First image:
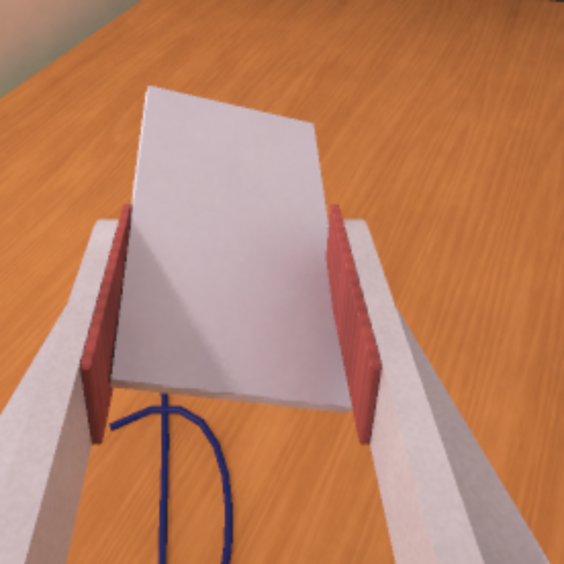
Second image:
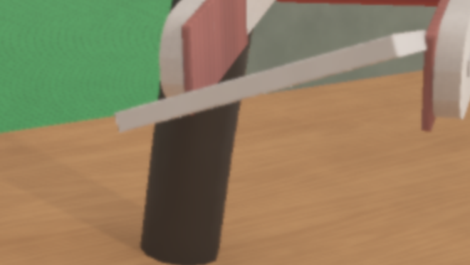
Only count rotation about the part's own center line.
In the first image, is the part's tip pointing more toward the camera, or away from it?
away
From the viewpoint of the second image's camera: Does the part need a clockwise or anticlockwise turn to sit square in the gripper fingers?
clockwise
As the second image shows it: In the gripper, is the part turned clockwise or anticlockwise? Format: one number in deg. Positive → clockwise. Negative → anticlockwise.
-19
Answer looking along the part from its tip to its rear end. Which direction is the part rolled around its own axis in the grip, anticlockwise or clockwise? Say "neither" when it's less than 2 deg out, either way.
anticlockwise
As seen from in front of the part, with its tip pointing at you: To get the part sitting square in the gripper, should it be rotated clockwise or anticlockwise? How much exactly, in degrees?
clockwise, 19 deg
